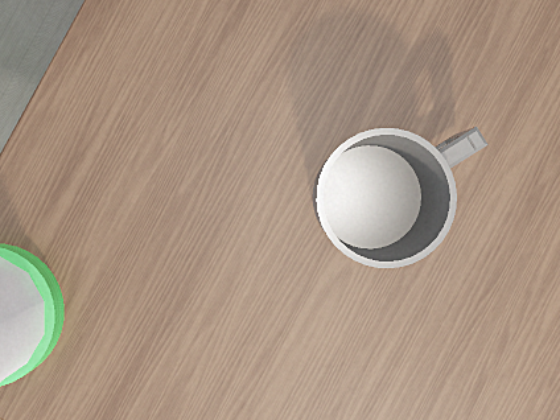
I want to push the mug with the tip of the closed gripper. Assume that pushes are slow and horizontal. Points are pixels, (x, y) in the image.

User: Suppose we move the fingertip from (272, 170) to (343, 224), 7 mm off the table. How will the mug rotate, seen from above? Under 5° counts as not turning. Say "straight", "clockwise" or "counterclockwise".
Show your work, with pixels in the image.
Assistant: In the image, it goes mostly right.
The center of mass is at (384, 191). Projected to the push's height, it's at (378, 192).
The push's line passes below the center of mass.
Pushing right, below the center of mass, turns it counterclockwise.
Answer: counterclockwise
